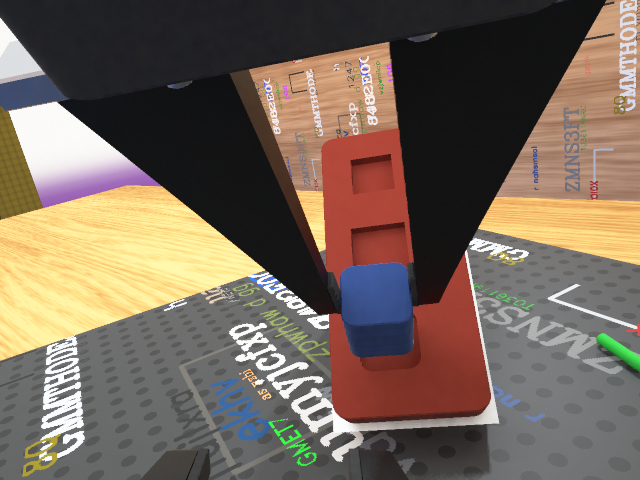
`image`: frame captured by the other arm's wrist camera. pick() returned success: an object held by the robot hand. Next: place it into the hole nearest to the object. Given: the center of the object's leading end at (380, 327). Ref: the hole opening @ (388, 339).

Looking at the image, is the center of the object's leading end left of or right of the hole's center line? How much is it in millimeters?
Left, 1.3 mm
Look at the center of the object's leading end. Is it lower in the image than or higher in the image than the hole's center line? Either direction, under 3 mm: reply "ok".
ok
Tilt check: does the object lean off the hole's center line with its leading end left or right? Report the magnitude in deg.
Left, 3°
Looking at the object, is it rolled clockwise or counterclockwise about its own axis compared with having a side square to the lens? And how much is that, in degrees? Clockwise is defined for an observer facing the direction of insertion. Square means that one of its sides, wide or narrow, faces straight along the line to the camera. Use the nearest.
Clockwise, 3°
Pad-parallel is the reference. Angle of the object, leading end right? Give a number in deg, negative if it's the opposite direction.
-3
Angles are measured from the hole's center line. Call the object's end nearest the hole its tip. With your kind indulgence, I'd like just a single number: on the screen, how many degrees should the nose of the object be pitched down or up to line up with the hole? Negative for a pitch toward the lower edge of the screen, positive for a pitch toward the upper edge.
+11°
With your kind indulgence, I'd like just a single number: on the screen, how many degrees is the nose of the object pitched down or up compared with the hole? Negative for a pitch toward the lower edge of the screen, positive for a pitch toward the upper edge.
-11°
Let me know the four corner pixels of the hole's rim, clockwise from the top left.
(356, 313), (415, 307), (422, 367), (360, 372)
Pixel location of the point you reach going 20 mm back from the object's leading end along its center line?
(375, 298)
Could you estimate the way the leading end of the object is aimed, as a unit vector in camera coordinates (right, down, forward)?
[0.16, 0.59, 0.79]
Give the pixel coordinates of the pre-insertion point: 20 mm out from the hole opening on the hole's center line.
(383, 324)
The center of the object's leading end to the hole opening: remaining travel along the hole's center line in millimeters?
Unclear when looking along the axis: probably 7 to 27 mm. A side view would help.
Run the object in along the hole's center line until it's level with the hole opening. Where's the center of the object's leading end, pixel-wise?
(384, 339)
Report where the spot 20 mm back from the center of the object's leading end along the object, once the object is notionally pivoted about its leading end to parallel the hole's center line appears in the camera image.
(373, 309)
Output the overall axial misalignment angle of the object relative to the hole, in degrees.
11°
